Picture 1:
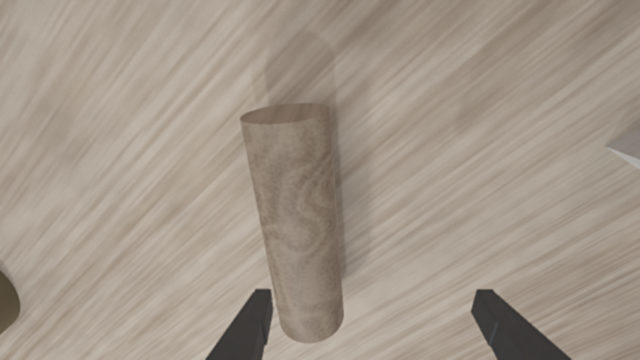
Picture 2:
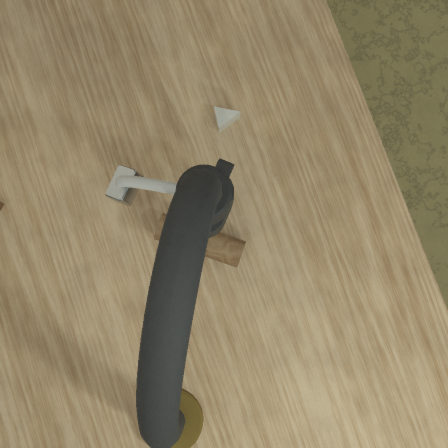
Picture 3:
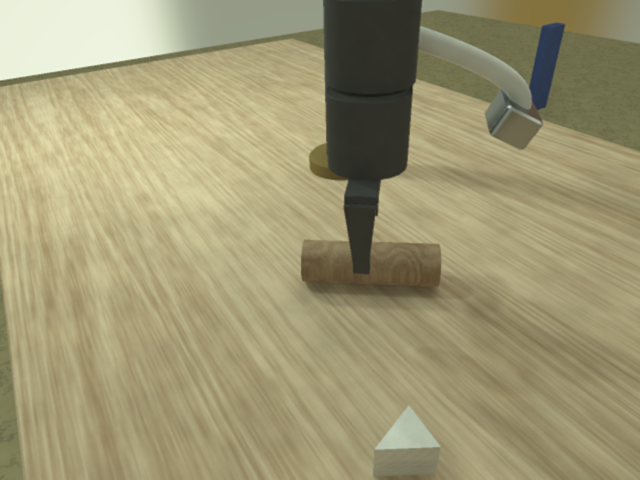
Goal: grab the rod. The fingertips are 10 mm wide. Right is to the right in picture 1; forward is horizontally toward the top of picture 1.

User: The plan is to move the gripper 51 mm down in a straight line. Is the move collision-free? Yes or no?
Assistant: No
